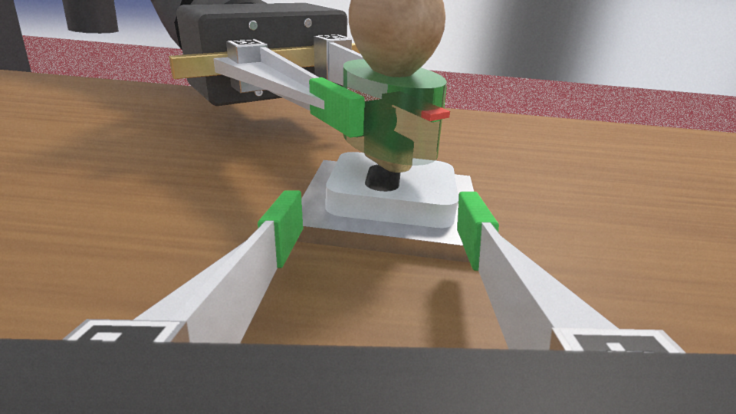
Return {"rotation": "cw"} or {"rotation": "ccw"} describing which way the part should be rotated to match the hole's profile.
{"rotation": "cw"}
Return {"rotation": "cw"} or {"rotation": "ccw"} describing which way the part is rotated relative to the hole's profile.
{"rotation": "ccw"}
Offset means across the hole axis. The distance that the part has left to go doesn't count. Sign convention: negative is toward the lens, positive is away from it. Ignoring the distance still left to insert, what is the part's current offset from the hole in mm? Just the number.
5.4
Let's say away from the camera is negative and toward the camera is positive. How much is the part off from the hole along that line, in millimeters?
-5.4 mm
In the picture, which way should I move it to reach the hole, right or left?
left
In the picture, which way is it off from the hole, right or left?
right
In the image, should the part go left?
Yes
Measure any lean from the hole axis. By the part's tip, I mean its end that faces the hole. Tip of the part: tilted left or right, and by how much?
Right by 2°
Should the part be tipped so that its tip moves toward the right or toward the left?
Its tip should move toward the left.
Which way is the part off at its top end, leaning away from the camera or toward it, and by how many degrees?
Toward the camera, 3°
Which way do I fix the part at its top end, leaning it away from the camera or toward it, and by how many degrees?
Away from the camera, 3°
